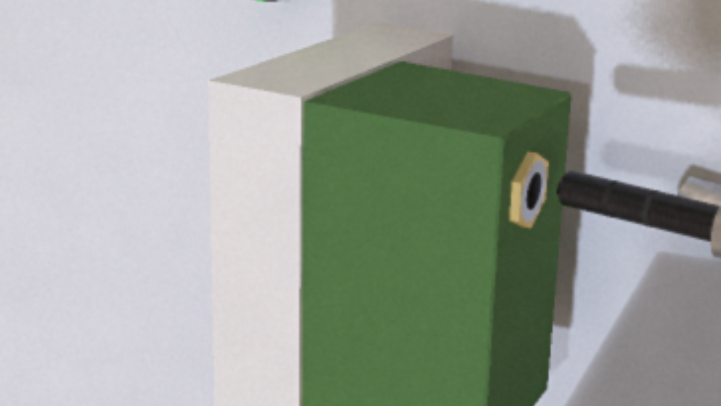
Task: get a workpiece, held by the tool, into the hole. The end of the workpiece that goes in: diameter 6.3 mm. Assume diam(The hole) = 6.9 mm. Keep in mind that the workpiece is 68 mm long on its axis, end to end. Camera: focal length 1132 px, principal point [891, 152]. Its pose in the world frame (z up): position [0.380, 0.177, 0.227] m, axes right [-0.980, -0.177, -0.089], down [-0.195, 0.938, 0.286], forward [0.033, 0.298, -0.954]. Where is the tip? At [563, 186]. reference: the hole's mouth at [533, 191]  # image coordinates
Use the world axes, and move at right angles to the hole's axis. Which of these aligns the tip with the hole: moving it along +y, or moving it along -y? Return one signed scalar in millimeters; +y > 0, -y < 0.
3.2
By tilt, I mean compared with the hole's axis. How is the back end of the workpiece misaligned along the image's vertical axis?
Tilted down
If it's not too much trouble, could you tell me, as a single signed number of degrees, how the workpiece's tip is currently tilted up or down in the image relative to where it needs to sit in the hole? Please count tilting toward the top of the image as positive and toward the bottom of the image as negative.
+3°
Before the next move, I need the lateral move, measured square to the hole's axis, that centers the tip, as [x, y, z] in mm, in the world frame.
[0.0, 3.2, -3.3]
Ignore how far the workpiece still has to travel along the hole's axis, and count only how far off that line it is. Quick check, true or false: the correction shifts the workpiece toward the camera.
False
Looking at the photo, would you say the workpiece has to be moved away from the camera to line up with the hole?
Yes
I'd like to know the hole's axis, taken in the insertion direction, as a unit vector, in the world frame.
[1.00, 0.02, 0.00]
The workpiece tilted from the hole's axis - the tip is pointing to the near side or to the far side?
far side
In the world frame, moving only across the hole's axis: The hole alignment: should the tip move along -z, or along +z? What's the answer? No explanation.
-z
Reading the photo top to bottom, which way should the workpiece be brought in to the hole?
Toward the bottom
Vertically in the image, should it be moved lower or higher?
Lower
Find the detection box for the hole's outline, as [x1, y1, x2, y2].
[526, 172, 541, 210]
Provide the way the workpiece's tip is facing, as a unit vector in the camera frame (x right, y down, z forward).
[-0.96, -0.21, 0.20]
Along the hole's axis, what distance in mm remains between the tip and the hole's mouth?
6.4 mm
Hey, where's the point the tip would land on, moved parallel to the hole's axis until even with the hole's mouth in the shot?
[527, 180]
